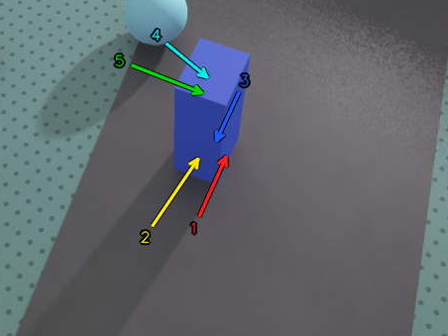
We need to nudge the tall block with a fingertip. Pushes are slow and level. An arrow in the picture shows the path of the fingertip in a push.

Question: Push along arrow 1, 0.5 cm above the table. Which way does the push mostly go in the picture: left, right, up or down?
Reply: up

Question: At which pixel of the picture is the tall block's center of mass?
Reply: (209, 115)

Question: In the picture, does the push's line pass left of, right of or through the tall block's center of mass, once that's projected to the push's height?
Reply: Right of it

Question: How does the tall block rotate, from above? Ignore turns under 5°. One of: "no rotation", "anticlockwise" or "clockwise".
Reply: anticlockwise
